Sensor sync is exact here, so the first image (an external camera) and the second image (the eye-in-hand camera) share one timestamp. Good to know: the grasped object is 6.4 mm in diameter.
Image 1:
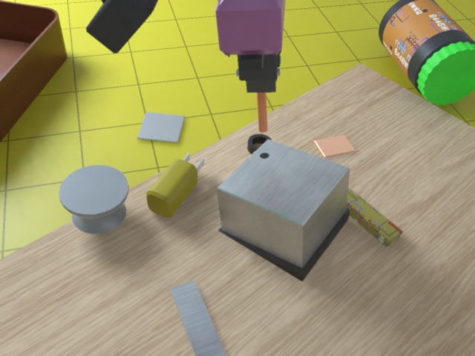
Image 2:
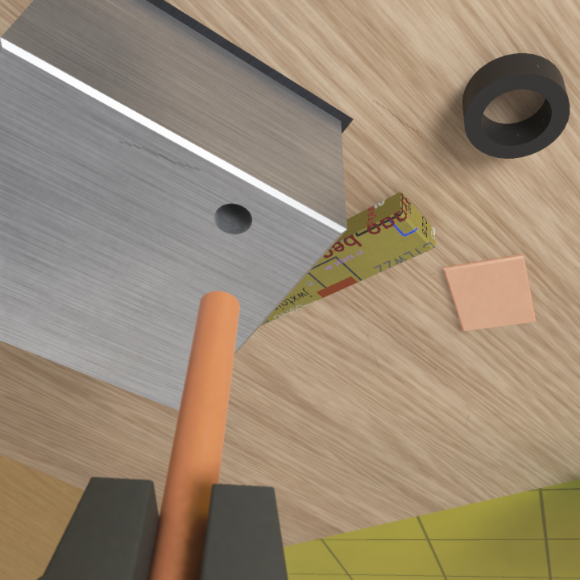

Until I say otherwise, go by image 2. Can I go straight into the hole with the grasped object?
Yes. It's lined up and straight, so push it straight in.
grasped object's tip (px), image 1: (263, 129)
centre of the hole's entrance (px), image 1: (264, 155)
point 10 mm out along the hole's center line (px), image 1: (263, 144)
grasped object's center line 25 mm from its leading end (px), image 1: (261, 99)
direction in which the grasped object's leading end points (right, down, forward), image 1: [0.07, 0.76, 0.65]
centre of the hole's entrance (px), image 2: (233, 219)
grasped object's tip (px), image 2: (219, 306)
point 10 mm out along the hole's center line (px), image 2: (227, 254)
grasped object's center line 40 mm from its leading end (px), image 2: (181, 553)
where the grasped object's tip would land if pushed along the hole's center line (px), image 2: (233, 219)
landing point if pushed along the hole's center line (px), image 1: (264, 155)
